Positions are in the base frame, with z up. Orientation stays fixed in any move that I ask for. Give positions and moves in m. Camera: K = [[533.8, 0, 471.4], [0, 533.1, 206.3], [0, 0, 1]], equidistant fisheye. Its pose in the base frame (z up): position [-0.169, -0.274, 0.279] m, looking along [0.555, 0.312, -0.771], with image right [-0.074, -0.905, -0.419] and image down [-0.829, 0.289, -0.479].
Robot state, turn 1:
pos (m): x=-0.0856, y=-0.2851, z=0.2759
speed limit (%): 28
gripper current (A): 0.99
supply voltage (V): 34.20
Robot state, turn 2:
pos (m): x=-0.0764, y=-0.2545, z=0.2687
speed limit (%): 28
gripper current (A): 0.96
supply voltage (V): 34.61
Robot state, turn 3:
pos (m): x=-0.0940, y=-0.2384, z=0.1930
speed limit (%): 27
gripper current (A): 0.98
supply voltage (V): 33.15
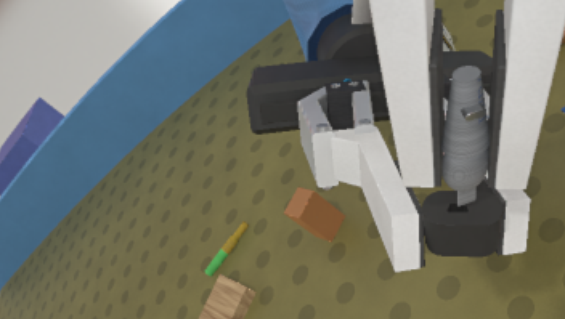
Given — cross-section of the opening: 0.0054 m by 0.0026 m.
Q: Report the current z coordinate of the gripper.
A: 0.1930 m
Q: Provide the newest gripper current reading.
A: 0.98 A
